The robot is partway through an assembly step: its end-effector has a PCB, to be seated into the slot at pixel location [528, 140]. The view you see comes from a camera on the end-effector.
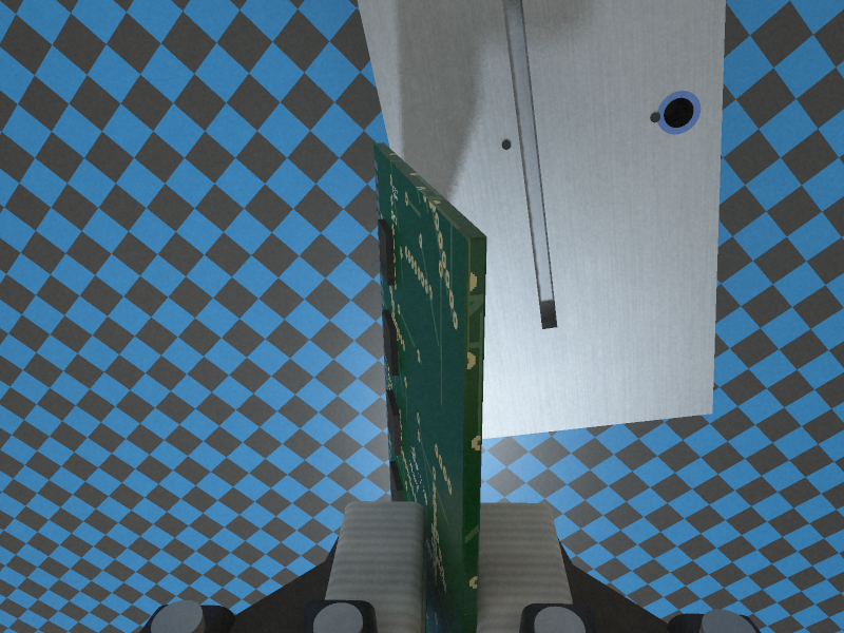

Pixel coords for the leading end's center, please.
x=390, y=400

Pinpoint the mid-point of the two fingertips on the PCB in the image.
x=447, y=556

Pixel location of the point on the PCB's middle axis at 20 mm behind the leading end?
x=409, y=467

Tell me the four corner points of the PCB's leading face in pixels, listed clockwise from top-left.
x=373, y=158, x=384, y=157, x=402, y=576, x=394, y=578

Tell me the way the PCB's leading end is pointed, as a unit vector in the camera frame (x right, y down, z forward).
[-0.19, -0.39, 0.90]

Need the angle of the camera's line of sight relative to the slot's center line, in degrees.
13.4

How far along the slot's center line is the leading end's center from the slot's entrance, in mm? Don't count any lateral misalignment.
Unclear from nearly end-on: probably 35 to 49 mm. A side view would help.

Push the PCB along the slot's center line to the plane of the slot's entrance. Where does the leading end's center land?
x=410, y=294

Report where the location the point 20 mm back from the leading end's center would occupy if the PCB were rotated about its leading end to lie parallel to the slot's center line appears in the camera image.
x=375, y=479

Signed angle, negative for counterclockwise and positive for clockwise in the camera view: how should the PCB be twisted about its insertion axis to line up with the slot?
-10.6°

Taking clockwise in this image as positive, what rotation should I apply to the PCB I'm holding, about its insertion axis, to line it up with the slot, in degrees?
-10.6°

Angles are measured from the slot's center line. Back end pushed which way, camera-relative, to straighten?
Away from the camera.

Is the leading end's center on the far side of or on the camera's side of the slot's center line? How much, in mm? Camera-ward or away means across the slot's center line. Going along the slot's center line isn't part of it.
36.9 mm to the far side

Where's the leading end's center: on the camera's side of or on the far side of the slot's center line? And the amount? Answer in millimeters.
36.9 mm to the far side

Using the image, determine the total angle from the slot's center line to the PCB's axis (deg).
16.0
